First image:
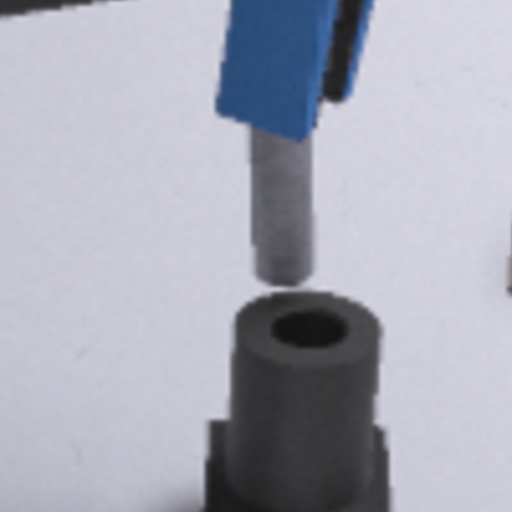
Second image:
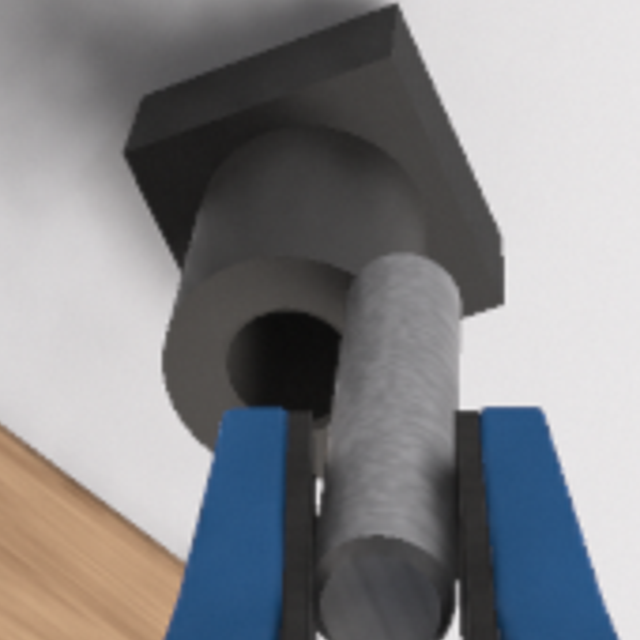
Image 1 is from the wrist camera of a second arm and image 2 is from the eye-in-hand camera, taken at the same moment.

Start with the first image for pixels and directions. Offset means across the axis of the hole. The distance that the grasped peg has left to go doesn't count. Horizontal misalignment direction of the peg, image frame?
left
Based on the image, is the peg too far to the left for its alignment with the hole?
Yes
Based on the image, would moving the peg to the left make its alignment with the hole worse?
Yes
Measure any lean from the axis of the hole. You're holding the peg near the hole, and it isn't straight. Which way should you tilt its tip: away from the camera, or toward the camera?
away
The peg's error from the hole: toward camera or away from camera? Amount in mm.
Away from camera, 11.4 mm.
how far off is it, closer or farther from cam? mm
farther, 11.4 mm
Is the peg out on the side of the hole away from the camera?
Yes
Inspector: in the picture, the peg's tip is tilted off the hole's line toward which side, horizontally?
Right
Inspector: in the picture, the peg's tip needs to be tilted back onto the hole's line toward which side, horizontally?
Left
